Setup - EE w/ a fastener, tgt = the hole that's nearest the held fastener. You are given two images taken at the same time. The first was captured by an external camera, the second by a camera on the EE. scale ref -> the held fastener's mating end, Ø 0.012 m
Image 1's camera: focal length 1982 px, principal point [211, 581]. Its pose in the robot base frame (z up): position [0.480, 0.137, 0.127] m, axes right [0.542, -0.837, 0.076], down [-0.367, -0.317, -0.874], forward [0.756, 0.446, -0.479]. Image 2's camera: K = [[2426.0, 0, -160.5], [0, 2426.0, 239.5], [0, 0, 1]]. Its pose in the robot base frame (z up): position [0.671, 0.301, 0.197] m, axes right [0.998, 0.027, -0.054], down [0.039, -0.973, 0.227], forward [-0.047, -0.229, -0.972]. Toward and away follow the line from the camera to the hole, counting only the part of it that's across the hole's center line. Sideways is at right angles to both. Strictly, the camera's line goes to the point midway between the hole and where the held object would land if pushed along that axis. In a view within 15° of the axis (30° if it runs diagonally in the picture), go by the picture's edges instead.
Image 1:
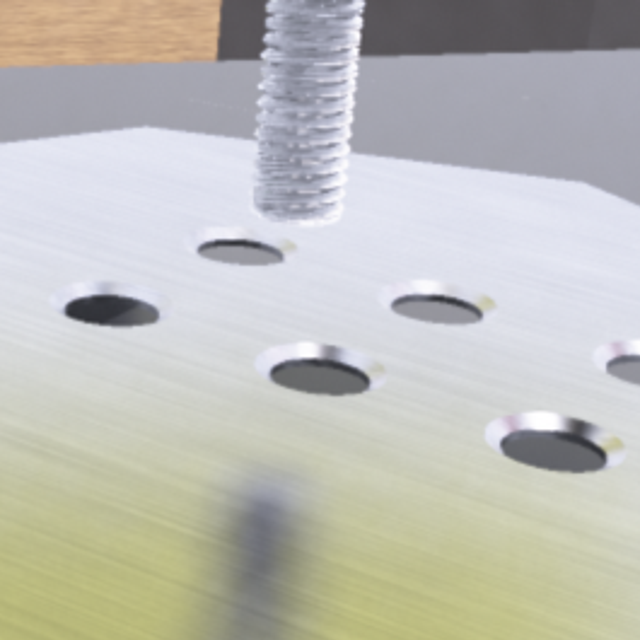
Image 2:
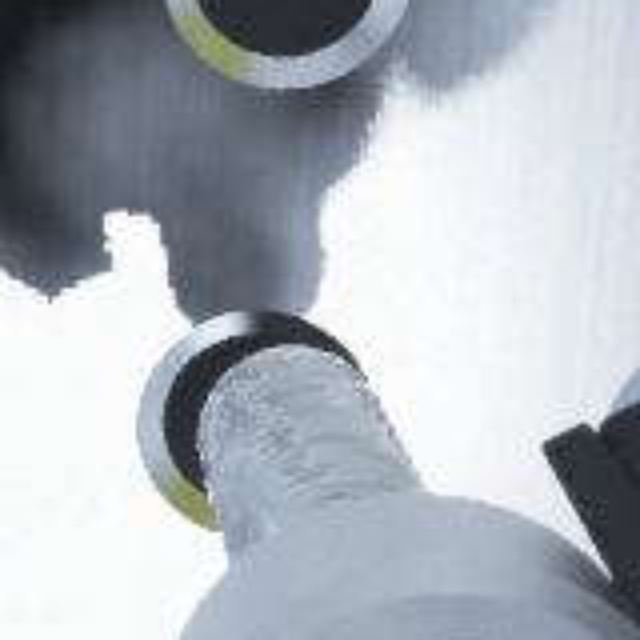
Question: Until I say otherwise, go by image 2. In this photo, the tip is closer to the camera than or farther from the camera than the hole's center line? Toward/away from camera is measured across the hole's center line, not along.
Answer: Closer
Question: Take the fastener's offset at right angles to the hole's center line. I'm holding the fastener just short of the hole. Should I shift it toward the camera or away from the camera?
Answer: I should shift it away from the camera.
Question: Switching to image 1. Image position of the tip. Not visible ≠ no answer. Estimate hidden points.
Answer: [295, 212]
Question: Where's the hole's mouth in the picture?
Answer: [321, 368]
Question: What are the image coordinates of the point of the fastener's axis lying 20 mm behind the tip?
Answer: [310, 53]
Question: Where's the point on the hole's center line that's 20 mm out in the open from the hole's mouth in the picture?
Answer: [337, 220]
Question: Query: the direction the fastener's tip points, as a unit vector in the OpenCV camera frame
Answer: [-0.07, 0.87, 0.48]
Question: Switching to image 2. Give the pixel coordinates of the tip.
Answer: [289, 431]
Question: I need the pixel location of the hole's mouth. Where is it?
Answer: [256, 426]
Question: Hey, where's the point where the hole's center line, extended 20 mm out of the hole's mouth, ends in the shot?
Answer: [291, 520]
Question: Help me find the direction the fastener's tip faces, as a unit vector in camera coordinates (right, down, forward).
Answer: [0.06, -0.23, 0.97]
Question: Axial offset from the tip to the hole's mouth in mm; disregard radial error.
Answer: 19.8 mm
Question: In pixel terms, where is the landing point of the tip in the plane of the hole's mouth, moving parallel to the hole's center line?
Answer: [255, 347]
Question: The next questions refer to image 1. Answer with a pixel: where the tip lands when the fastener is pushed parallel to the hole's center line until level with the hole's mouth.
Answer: [280, 357]
